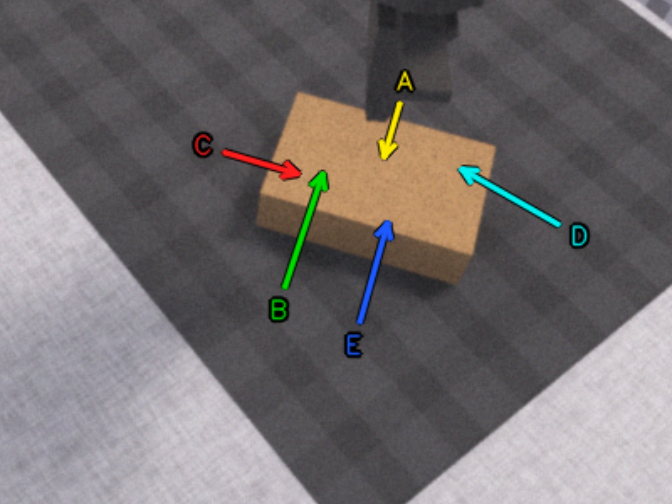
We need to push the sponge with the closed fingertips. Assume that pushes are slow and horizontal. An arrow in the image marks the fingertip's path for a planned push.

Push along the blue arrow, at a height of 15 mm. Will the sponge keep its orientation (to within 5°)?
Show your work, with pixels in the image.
The push goes from (359, 322) to (387, 223).
In the image, it goes mostly up.
The center of mass is at (375, 185).
The push's line passes right of the center of mass.
Pushing up, right of the center of mass, turns it counterclockwise.
Answer: No.
